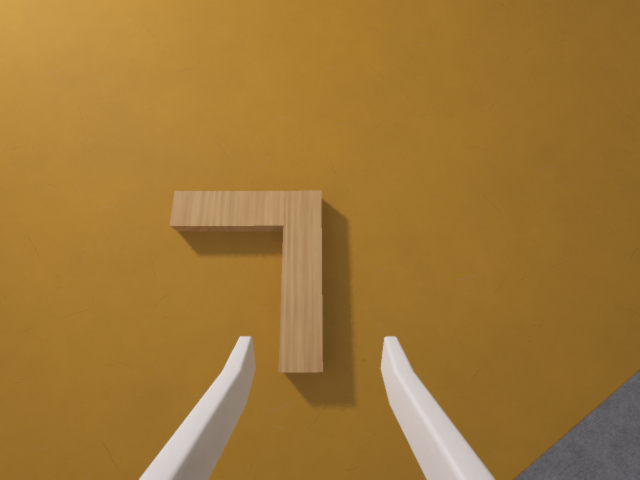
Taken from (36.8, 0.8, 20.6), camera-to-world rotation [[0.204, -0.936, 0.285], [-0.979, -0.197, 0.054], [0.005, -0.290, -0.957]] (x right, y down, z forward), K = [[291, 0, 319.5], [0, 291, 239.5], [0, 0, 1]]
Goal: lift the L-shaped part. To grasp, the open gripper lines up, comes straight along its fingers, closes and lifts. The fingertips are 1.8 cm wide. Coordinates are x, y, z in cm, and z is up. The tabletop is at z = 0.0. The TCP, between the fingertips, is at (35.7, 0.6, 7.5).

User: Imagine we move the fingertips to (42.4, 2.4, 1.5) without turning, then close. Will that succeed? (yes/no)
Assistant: yes
